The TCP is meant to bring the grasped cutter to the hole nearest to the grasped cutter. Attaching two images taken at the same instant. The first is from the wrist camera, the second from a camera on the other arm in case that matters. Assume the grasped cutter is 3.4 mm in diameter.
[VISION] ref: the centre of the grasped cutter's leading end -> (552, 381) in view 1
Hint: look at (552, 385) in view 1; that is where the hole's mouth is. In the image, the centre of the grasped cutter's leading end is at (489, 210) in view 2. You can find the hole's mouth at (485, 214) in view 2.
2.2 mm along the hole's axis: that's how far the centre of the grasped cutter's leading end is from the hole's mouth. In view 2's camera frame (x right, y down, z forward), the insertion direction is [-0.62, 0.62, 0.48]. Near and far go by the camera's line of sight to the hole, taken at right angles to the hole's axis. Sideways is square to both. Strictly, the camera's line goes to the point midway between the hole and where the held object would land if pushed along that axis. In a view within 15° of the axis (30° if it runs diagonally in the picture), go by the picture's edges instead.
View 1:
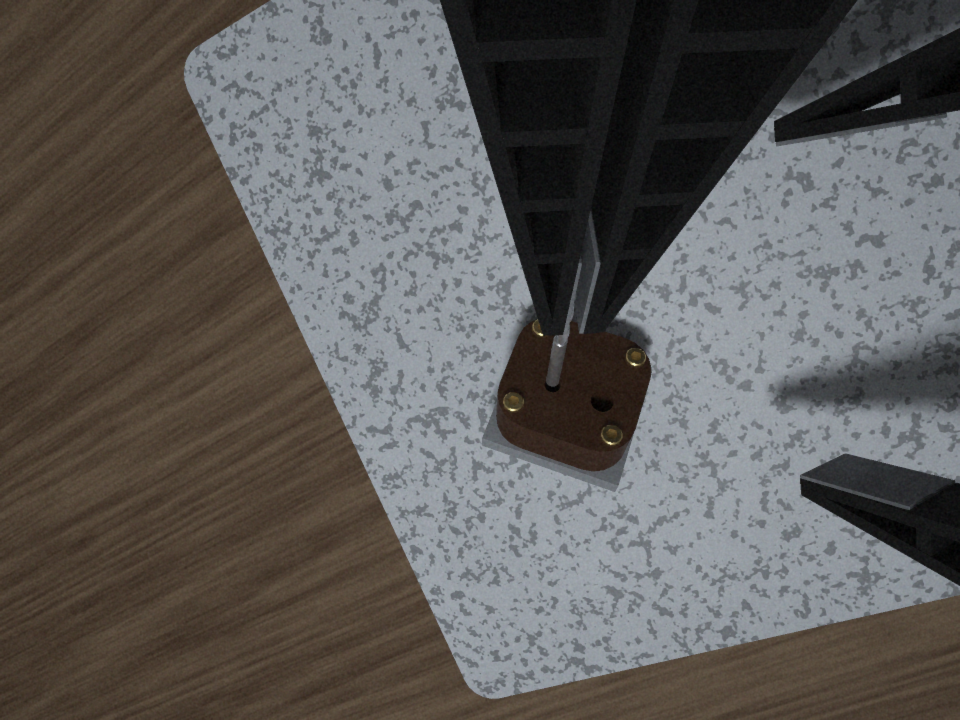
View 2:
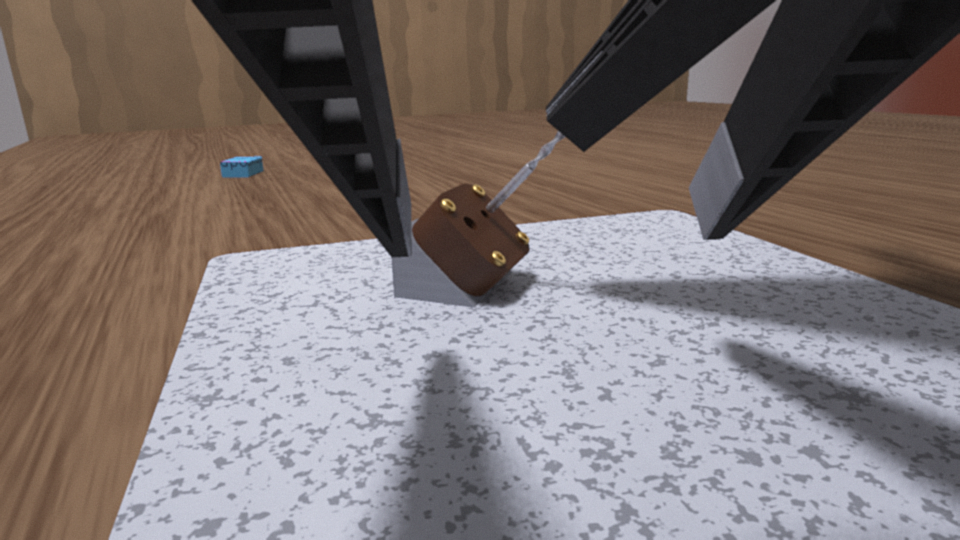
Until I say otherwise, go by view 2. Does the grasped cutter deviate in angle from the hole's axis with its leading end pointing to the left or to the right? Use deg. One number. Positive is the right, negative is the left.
0
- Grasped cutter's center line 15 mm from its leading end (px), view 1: (557, 354)
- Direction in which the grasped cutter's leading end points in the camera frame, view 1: [0.00, 0.47, 0.88]
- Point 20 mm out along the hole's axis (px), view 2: (521, 176)
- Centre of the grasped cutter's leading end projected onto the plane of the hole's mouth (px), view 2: (485, 214)
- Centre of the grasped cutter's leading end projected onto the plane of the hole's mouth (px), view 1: (551, 384)
